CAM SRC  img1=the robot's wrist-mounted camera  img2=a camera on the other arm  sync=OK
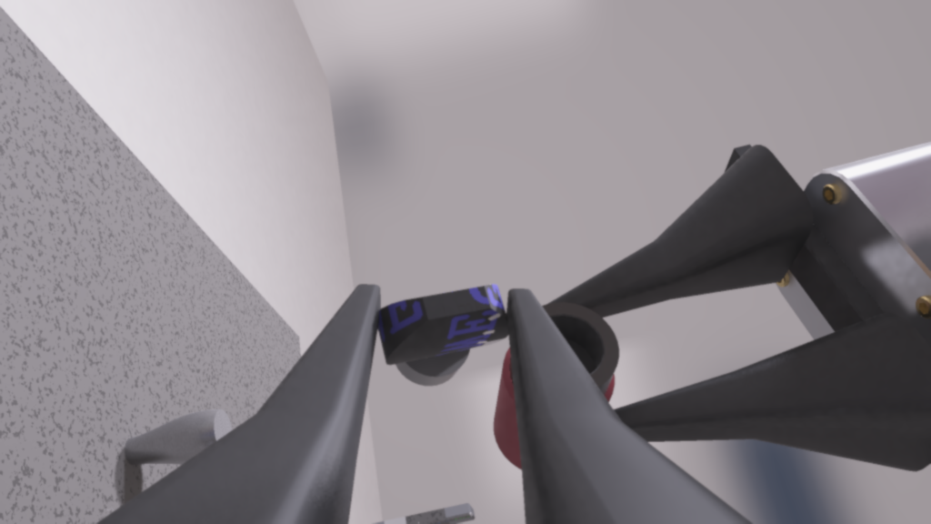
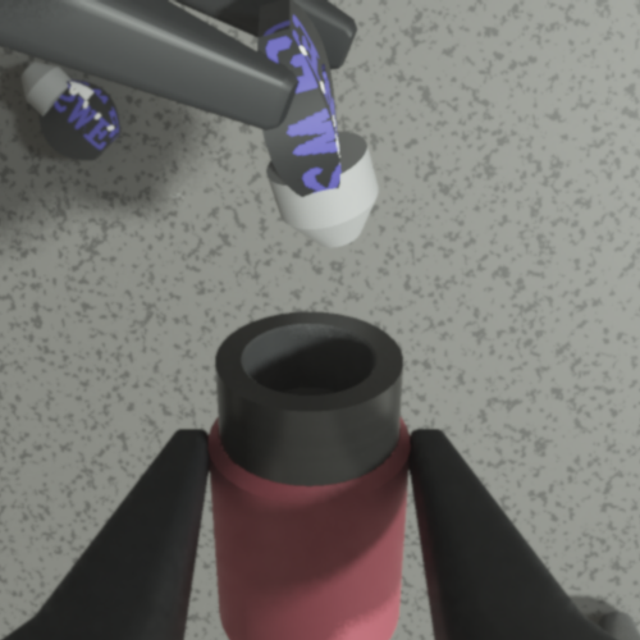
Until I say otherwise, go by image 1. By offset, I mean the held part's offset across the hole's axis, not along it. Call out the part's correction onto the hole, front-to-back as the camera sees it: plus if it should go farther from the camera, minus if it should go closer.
+9.7 mm
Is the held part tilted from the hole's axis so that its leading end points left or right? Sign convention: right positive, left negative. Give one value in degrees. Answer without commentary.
-13
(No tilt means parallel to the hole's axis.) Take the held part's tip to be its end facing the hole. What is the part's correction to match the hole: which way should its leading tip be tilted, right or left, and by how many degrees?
Right, 13 degrees
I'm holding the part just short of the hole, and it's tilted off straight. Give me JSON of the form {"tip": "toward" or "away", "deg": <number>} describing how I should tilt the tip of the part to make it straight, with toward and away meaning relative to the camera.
{"tip": "toward", "deg": 11}
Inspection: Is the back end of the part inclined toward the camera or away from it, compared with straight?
The back end is inclined 11° toward the camera.
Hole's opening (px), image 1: (566, 345)
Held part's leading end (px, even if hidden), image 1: (422, 359)
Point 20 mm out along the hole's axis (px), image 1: (582, 291)
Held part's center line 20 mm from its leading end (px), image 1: (441, 327)
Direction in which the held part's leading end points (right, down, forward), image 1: [-0.22, 0.41, 0.89]
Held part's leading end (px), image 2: (338, 233)
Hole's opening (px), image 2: (309, 357)
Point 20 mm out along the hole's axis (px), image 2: (309, 201)
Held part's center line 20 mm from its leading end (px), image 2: (301, 108)
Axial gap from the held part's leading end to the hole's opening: 2.0 mm
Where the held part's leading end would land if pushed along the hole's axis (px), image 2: (338, 246)
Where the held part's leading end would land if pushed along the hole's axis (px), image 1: (422, 363)
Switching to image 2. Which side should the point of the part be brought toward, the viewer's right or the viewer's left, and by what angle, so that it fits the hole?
The viewer's left, 15°
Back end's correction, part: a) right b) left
a
